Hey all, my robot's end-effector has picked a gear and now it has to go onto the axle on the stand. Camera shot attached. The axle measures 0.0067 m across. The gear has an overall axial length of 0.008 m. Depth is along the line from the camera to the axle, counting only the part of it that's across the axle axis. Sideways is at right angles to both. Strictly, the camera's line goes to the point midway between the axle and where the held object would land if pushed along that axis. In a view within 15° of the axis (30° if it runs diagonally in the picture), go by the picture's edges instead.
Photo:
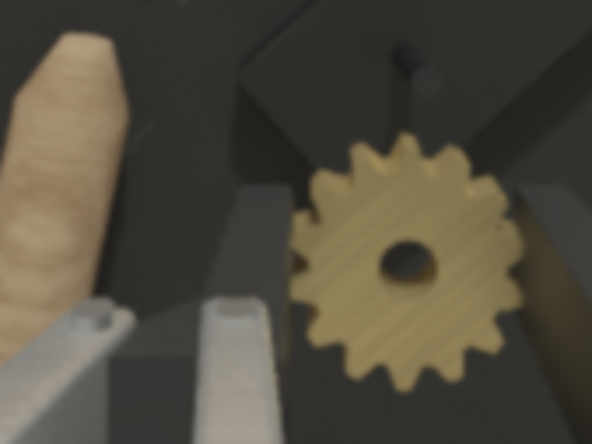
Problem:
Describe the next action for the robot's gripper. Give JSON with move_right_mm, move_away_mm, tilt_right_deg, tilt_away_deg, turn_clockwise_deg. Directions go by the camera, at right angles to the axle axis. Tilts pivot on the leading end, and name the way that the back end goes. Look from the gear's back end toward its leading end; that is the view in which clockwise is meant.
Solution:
{"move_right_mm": 19.5, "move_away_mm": -2.5, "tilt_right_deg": 3, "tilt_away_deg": 1, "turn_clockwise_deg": 0}
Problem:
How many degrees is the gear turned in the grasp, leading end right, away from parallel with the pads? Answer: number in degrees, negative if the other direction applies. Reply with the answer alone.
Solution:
0.0
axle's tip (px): [427, 81]
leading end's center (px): [402, 248]
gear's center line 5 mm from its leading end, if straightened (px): [408, 261]
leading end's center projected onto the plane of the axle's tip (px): [357, 138]
